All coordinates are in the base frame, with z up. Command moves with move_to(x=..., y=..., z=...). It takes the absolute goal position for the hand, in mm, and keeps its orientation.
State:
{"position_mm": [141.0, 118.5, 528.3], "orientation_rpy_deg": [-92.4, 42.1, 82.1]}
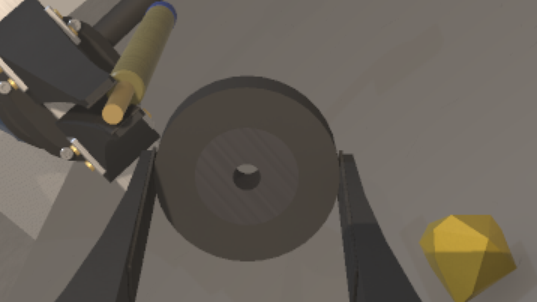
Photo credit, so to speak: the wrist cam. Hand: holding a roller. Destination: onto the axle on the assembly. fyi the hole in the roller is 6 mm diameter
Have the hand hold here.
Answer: move_to(x=141.0, y=118.5, z=528.3)

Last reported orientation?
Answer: [-92.4, 42.1, 82.1]
